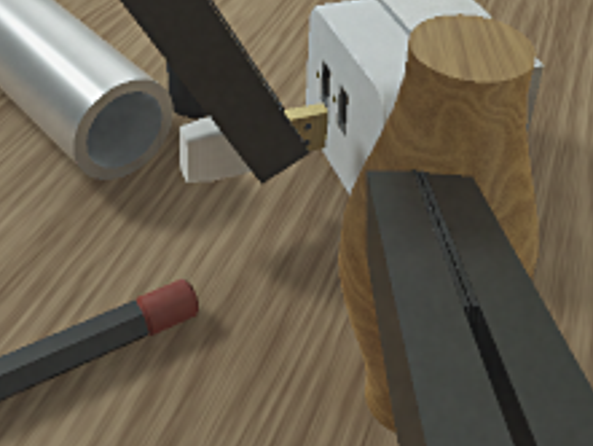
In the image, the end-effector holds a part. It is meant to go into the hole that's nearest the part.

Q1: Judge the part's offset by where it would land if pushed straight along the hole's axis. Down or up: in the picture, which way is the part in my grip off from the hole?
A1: down
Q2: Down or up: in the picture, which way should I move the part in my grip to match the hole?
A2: up
